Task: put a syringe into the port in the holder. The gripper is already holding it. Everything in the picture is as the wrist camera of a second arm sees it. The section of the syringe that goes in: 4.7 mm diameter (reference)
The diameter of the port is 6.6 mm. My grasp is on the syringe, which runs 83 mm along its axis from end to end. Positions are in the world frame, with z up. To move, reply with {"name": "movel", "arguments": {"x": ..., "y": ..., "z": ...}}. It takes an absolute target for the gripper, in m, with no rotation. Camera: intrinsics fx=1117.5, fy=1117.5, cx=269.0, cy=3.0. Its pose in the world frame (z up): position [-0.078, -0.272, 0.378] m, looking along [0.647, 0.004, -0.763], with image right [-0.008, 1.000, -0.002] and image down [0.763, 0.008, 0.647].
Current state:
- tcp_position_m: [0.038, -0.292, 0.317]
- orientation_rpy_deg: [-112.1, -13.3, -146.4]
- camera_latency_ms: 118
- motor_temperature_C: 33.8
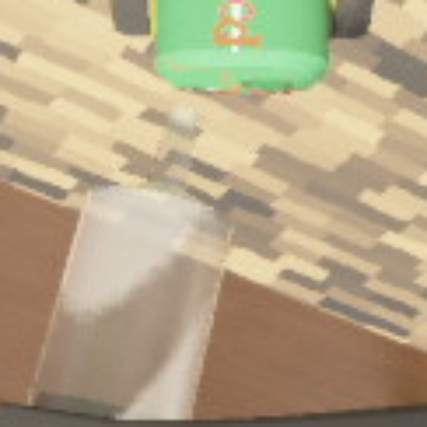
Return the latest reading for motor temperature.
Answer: 33.8 C
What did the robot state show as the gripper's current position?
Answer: [0.038, -0.292, 0.317]
